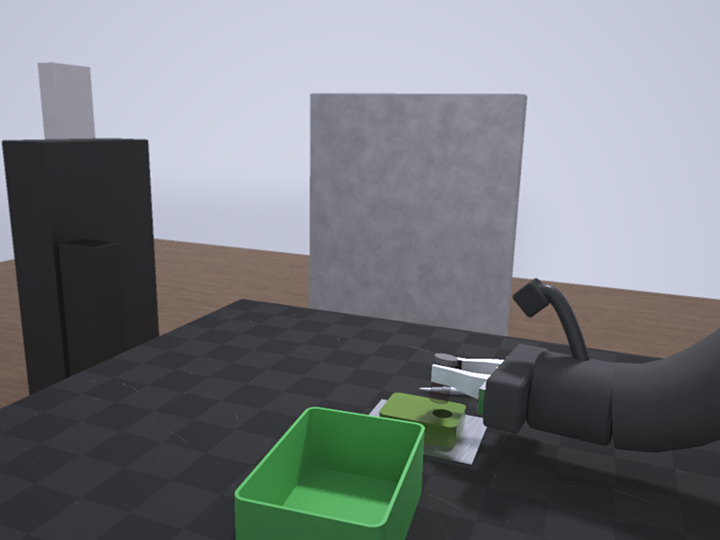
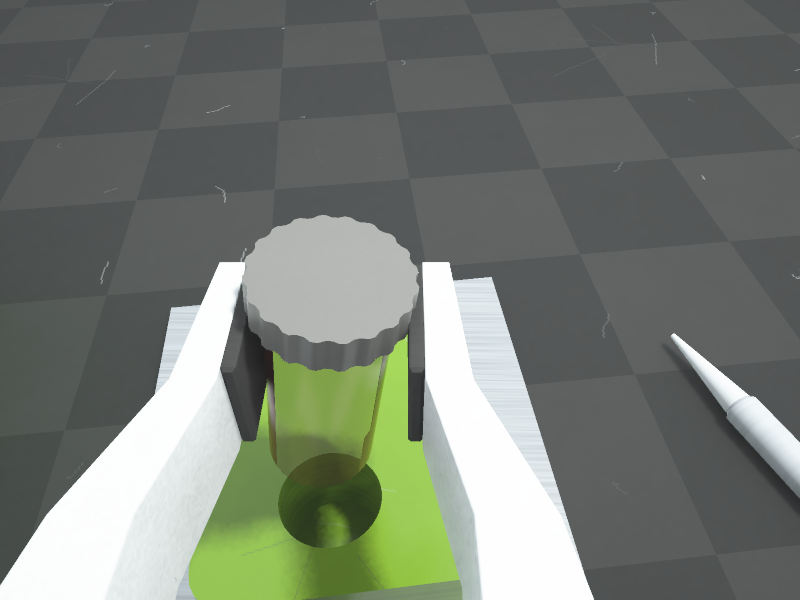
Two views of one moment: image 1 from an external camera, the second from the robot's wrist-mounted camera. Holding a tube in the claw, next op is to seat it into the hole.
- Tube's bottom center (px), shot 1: [438, 401]
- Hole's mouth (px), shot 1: [442, 413]
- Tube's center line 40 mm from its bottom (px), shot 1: [445, 362]
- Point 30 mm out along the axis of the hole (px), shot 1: [444, 385]
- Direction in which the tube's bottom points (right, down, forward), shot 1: [-0.15, 0.98, 0.14]
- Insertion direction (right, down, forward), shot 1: [-0.02, 0.97, 0.24]
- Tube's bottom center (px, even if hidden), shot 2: [321, 442]
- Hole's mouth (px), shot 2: [330, 497]
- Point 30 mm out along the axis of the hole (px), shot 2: [311, 406]
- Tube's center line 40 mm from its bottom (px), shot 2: [330, 301]
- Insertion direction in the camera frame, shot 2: [0.02, 0.71, 0.70]
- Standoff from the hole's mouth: 12.6 mm
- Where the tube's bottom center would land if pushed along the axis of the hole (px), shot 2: [328, 477]
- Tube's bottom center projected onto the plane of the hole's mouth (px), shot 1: [437, 412]
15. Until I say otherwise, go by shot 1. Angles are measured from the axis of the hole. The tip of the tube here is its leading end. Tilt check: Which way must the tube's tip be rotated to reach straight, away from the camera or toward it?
The tip must be rotated 7° away from the camera.
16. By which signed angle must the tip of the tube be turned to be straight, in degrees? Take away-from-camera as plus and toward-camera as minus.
+7°
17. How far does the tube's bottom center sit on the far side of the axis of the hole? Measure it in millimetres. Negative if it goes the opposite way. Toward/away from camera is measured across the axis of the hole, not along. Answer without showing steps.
0.8
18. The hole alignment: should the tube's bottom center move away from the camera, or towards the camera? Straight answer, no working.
Towards
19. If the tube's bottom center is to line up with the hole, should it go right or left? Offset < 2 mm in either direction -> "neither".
Right
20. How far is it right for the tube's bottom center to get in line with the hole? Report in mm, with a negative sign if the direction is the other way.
4.6
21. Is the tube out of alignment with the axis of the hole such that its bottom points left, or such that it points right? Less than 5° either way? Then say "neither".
Left
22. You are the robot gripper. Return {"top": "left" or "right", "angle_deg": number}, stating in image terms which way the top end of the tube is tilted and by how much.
{"top": "right", "angle_deg": 6}
